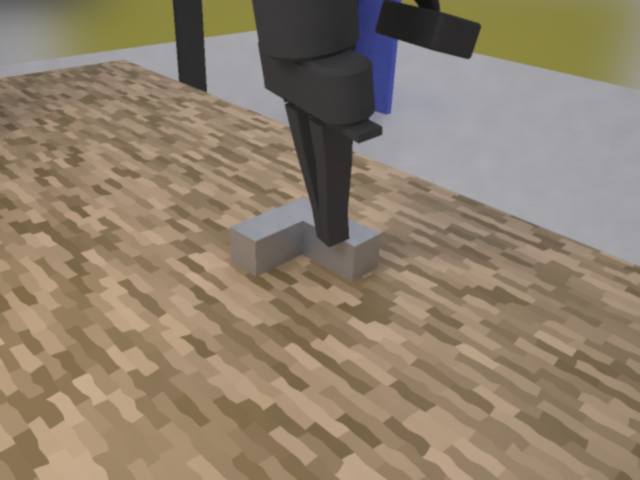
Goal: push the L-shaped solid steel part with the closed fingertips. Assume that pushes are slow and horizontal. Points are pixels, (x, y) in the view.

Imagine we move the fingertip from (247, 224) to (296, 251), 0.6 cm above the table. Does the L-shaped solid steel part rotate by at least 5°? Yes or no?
Yes
